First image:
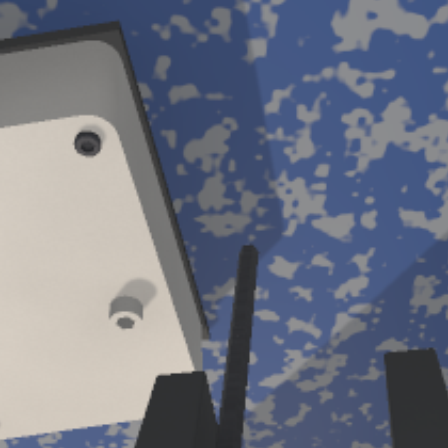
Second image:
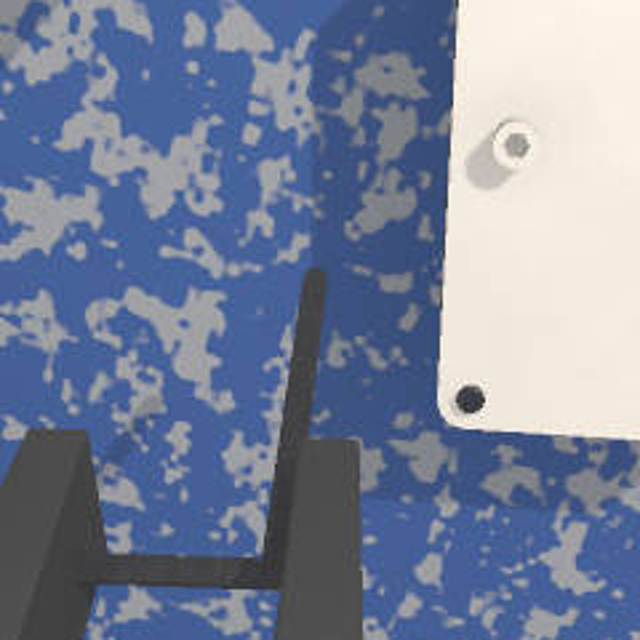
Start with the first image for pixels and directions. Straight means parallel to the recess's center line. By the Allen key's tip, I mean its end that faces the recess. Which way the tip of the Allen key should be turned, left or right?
It should be turned to the left.
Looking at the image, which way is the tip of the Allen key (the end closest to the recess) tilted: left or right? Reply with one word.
right
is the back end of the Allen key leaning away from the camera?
no
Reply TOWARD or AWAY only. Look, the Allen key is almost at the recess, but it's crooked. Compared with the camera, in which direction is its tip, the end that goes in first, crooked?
AWAY
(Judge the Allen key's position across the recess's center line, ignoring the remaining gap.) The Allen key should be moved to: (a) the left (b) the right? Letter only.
a
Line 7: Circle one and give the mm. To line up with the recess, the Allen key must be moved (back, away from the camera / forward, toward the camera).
Back, away from the camera, 25 mm
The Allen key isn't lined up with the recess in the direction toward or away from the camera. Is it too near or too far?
Too near
